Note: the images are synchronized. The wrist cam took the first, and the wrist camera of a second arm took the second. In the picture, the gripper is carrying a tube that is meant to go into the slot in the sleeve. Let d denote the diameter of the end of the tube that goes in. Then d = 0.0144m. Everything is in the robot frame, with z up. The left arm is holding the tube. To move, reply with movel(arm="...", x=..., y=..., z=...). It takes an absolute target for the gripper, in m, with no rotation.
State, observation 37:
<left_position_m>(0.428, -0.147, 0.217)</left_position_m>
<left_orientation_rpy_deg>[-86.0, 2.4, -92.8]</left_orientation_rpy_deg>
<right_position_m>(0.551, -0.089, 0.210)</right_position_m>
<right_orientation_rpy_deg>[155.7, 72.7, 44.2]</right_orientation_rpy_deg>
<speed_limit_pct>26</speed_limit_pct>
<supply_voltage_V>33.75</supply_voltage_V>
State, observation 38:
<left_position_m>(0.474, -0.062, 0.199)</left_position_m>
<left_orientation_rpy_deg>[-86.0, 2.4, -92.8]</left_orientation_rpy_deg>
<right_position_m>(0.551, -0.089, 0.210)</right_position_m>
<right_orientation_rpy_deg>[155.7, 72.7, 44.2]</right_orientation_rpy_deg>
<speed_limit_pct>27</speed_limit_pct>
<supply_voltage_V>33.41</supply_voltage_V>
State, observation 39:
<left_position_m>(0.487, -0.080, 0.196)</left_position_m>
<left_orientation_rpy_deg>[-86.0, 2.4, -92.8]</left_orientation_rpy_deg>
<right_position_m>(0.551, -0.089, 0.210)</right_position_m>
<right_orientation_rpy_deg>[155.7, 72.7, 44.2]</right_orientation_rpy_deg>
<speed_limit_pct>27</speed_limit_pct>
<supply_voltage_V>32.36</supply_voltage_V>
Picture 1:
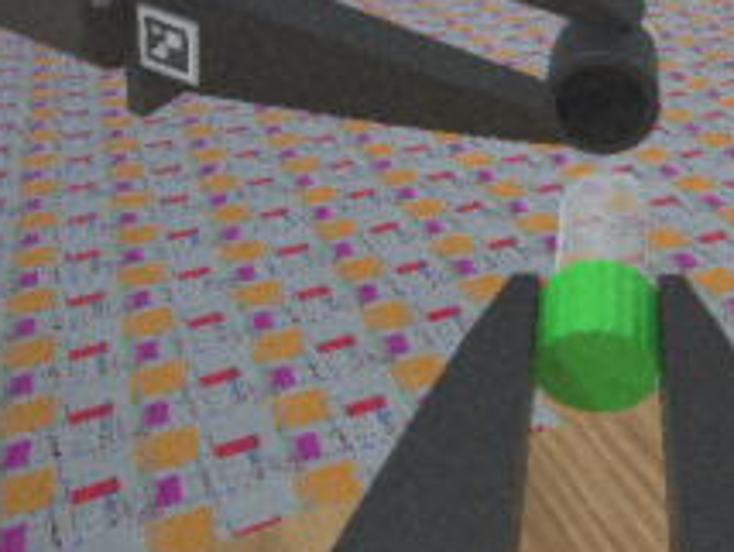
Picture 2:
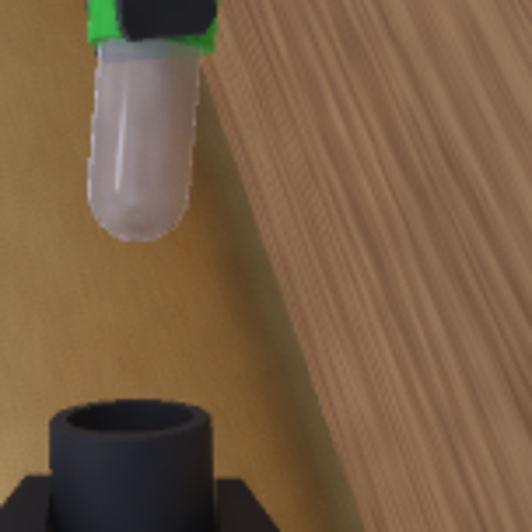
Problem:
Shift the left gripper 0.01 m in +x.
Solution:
movel(arm="left", x=0.497, y=-0.080, z=0.196)

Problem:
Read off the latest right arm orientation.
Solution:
[155.7, 72.7, 44.2]
